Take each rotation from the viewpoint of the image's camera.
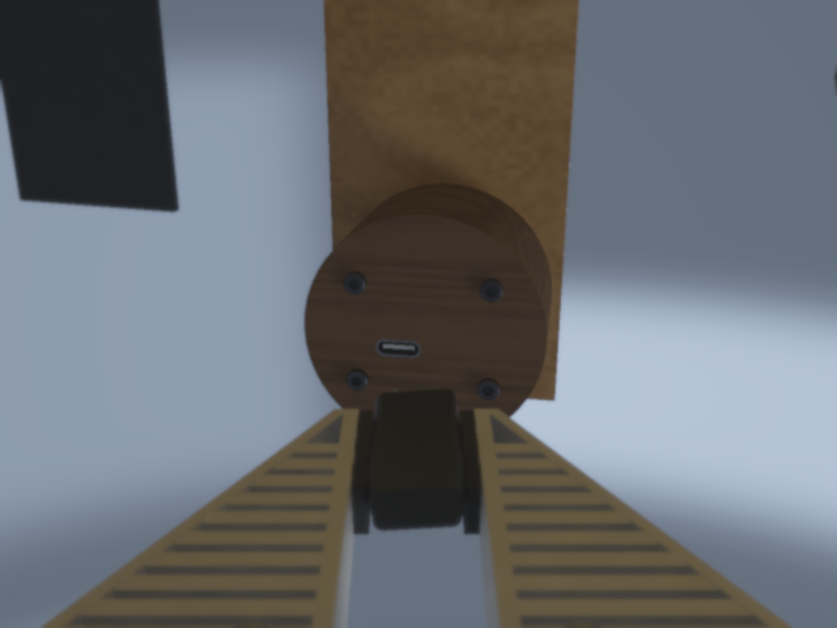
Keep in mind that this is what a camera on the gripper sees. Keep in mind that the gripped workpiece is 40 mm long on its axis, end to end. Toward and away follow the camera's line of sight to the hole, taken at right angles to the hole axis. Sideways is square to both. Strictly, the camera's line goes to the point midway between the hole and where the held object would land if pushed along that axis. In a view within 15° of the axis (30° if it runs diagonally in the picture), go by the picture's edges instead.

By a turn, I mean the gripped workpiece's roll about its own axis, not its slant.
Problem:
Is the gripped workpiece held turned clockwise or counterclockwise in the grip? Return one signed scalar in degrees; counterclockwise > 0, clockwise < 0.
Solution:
+4
